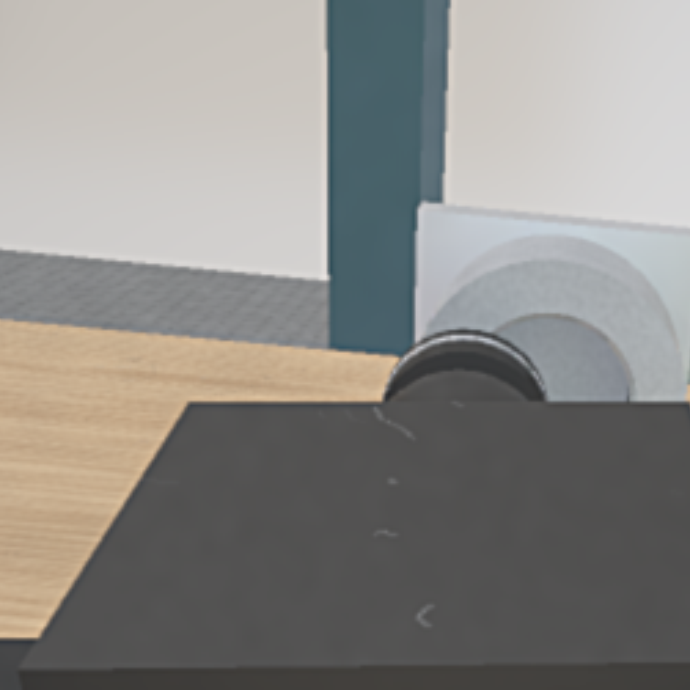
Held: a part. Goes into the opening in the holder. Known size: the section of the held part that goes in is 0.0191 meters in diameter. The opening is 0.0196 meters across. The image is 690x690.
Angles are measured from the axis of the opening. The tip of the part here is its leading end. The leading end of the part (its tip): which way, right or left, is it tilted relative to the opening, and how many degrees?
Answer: Left, 3°

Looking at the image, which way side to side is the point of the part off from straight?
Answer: Left

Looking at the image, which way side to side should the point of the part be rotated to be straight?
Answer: Right

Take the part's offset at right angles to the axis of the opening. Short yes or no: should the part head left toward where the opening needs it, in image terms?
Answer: No
